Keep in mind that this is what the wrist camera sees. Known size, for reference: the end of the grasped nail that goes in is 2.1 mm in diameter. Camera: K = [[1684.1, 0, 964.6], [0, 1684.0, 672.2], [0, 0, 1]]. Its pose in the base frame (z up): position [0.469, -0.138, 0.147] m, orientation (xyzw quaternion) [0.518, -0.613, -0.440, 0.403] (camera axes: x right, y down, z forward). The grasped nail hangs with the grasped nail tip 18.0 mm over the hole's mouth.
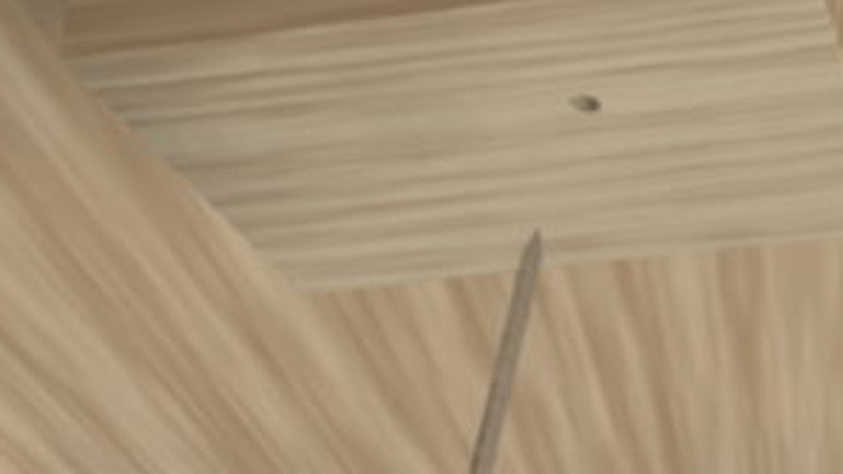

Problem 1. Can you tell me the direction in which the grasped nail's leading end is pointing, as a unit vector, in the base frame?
[-0.09, -0.14, -0.99]
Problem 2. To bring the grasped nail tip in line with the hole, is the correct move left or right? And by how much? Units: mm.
right, 4 mm
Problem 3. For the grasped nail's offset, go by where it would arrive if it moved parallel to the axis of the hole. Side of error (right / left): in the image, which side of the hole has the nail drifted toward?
Left
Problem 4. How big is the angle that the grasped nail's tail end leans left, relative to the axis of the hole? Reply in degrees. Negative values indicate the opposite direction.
9
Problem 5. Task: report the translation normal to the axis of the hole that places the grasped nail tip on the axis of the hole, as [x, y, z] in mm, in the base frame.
[-4.9, -2.7, 0.0]
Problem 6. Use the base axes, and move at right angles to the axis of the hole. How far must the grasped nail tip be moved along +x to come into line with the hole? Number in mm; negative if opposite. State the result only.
-5
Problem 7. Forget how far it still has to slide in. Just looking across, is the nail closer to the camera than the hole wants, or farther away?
closer
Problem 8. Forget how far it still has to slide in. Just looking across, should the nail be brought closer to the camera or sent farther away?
farther away
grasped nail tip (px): [538, 229]
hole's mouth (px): [584, 105]
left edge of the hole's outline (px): [570, 104]
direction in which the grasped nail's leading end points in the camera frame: [0.11, -0.93, 0.35]
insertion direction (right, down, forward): [-0.04, -0.96, 0.29]
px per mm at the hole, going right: 9.4
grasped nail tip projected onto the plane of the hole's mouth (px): [544, 81]
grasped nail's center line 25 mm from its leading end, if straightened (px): [529, 450]
